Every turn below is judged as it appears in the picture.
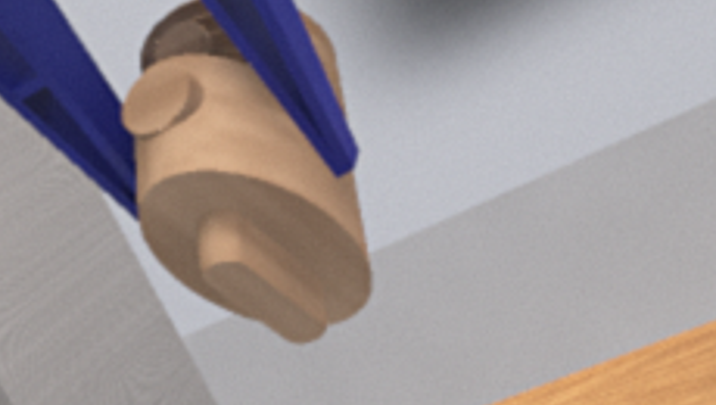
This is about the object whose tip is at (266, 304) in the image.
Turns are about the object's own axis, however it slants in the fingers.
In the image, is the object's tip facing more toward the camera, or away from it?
toward
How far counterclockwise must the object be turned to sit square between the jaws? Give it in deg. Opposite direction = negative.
3
